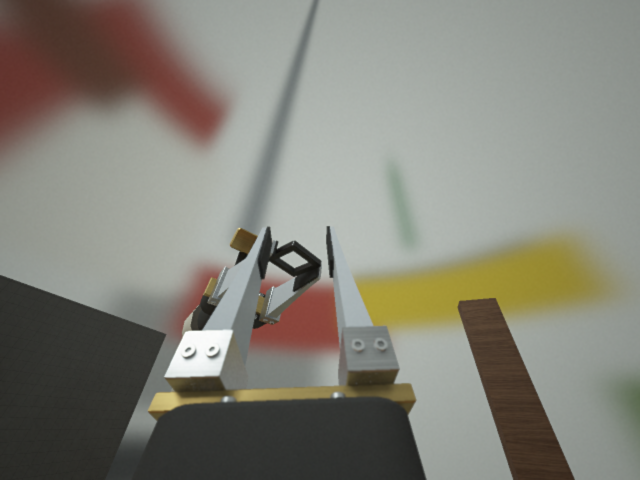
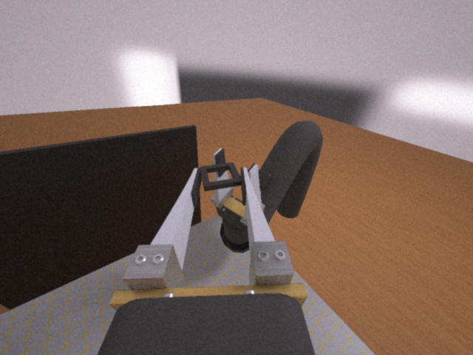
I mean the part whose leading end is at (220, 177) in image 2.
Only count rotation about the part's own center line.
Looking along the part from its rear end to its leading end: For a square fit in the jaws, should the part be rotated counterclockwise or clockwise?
Clockwise
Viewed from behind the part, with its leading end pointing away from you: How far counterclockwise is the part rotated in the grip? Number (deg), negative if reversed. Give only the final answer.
13
